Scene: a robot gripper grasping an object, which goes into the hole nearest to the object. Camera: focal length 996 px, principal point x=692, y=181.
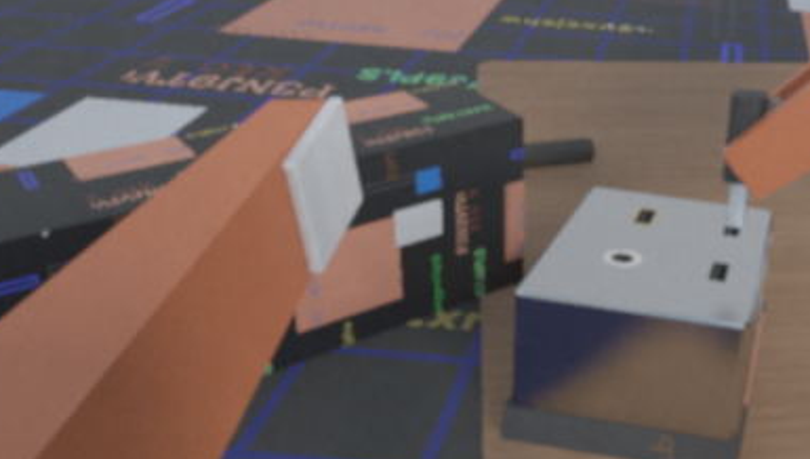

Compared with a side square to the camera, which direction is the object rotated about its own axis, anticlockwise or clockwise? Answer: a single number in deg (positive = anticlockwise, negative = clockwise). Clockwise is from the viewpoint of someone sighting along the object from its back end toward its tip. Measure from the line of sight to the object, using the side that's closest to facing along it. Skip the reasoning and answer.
-3.7
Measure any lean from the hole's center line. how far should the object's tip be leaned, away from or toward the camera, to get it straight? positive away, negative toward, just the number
+6.1°
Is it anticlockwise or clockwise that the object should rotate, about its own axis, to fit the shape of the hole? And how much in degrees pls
clockwise, 0.1°
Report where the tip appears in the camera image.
x=736, y=221
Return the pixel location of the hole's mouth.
x=719, y=271
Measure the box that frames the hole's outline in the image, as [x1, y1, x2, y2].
[707, 261, 730, 282]
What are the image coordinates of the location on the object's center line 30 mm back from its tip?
x=748, y=111
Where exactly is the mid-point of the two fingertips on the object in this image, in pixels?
x=743, y=160
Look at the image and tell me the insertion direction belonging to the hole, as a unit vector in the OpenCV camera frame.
[-0.09, 0.94, 0.33]
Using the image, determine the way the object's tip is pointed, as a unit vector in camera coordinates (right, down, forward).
[-0.10, 0.97, 0.23]
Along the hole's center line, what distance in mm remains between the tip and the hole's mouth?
15 mm
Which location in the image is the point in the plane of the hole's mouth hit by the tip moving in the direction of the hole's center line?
x=730, y=273
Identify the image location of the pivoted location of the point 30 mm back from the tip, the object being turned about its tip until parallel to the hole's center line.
x=748, y=114
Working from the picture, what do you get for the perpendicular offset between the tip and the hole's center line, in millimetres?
3 mm
